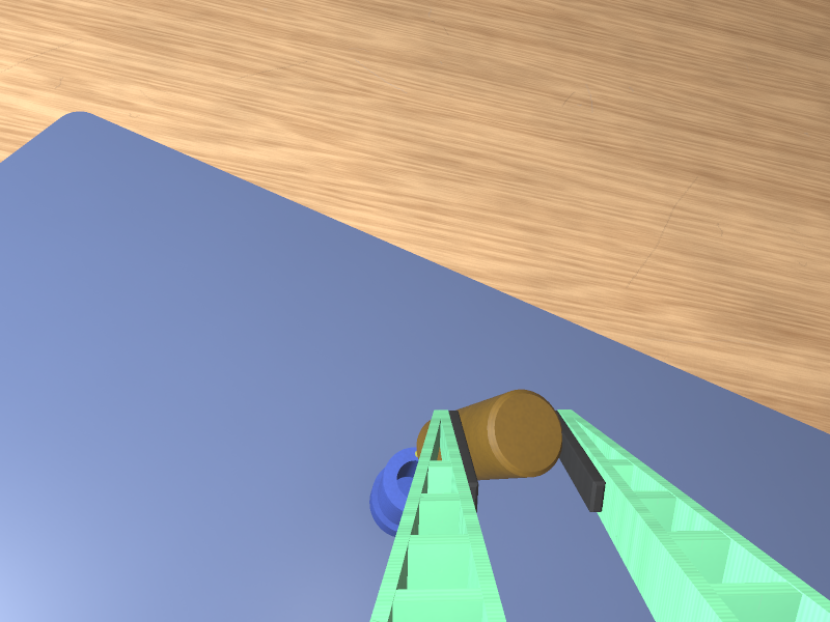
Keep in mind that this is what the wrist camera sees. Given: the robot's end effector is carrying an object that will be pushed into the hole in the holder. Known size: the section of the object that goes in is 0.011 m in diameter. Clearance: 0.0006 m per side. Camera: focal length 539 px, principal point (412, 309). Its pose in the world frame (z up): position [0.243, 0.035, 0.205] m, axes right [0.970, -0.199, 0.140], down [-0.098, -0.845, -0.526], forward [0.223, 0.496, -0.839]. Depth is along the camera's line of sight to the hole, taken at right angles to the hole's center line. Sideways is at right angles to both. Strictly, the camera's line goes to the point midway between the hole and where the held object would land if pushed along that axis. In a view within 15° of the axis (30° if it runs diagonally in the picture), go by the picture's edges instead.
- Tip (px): (418, 453)
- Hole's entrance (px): (415, 479)
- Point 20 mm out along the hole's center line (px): (426, 461)
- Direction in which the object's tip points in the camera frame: [-0.33, 0.31, 0.89]
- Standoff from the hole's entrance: 17.8 mm
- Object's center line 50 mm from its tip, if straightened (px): (453, 383)
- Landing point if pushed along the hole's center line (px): (410, 470)
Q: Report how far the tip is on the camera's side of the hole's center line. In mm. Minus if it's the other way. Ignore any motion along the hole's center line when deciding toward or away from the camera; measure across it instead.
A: -1.7
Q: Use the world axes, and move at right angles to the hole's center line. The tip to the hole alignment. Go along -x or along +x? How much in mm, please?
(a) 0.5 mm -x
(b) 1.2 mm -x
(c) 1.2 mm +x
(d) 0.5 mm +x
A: c
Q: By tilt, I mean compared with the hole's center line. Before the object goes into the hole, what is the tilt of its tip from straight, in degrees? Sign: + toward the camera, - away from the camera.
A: -6°
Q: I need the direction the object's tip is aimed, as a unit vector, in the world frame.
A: [-0.16, 0.25, -0.96]
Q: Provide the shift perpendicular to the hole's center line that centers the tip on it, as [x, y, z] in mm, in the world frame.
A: [1.2, -3.1, 0.0]
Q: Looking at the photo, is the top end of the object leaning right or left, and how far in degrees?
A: Right, 16°
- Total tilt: 17°
